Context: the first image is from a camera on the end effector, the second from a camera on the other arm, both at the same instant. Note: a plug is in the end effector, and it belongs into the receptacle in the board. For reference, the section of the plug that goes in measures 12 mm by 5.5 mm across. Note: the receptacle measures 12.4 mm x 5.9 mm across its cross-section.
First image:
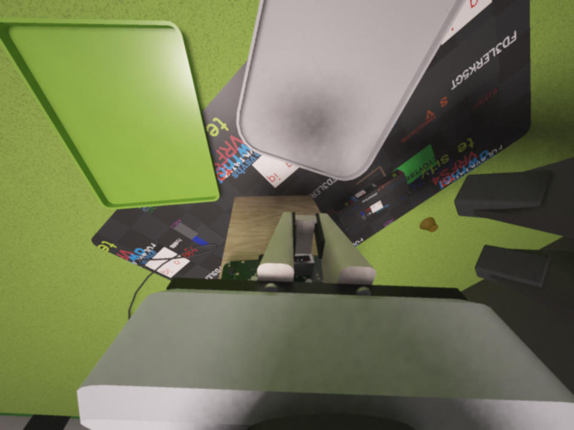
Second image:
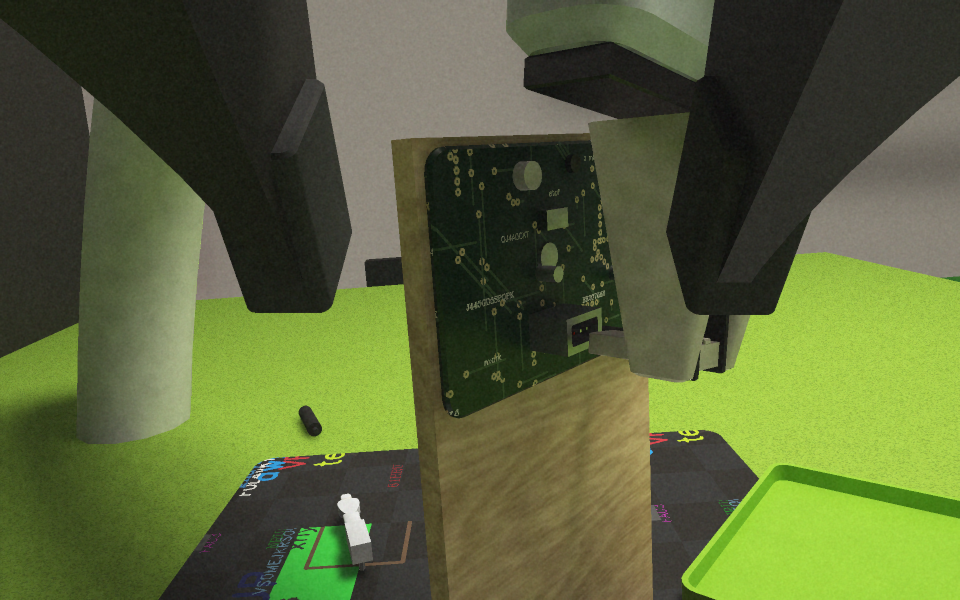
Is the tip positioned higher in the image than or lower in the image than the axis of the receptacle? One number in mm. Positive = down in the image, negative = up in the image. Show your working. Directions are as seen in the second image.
Tip at (600, 341), receptacle at (585, 331)
Gap along the axis ≈ 5.0 mm
Pushed straight in, it lands at (584, 338)
Its miss has a component of 7.4 px down in the image
Scale that way ≈ 3.71 px/mm
Offset = 7.4 / 3.71 = 2.0 mm
Final answer: 2.0

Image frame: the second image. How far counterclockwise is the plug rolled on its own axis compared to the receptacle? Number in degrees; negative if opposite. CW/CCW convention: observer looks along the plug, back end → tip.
-9

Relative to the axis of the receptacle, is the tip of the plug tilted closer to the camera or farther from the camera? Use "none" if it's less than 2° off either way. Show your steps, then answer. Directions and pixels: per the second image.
Tip at (600, 341)
20 mm back along its center line: (670, 351)
If it were straight, that would be at (670, 351)
The difference has a component of 0.6 px farther from the camera
At about 1.88 px/mm, that's 0.6 / 1.88 = 0.3 mm
Its back end leans asin(0.3 / 20) = 1° that way, so its tip points closer to the camera
Final answer: none

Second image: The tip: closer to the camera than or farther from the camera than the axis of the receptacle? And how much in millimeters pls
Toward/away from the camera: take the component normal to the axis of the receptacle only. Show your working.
The second image: tip at (600, 341), receptacle at (585, 331)
The first image: tip at (302, 251), receptacle at (301, 258)
Let g be the gap along the axis, d the offset away from the second image's camera, and s the offset downward in the second image
s ≈ 2.0 mm
In the second image it looks 4.3 mm out along the axis: 0.84 g + 0.55 d = 4.3
In the first image it looks -0.3 mm across the axis (right is positive): -1.0 d + 0.01 s = -0.3
Solving: g = 4.9 mm, d = 0.3 mm
Final answer: 0.3 mm farther
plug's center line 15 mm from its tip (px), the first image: (304, 235)
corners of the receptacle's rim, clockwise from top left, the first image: (292, 256), (309, 255), (311, 260), (294, 262)
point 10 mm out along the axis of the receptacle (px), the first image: (303, 248)
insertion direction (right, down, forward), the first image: [-0.05, 0.85, 0.53]
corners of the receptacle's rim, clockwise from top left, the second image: (571, 325), (597, 316), (598, 336), (572, 347)
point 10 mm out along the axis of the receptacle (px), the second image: (617, 335)
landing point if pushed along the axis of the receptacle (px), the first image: (301, 256)
